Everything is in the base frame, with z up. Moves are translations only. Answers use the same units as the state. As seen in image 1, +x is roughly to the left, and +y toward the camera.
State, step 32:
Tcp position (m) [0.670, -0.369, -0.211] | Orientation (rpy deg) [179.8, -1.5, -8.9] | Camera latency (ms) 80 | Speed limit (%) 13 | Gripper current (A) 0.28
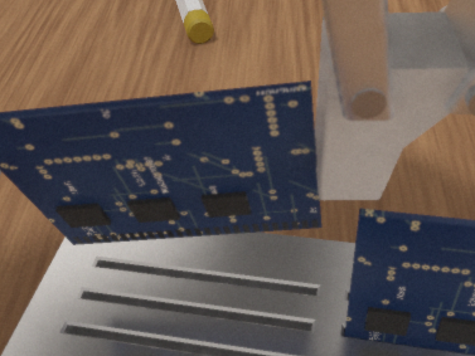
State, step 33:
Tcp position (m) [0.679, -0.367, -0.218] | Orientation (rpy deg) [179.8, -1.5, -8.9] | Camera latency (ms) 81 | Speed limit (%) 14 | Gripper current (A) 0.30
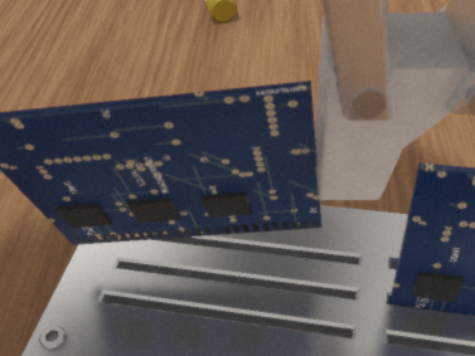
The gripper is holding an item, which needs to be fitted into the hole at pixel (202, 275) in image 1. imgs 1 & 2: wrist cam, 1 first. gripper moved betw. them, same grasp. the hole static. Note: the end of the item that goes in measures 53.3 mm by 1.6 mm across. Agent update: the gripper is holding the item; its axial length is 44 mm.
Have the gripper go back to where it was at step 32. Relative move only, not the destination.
[-0.009, -0.002, 0.007]

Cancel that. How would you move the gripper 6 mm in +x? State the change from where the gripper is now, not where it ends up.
[0.006, 0.000, 0.000]
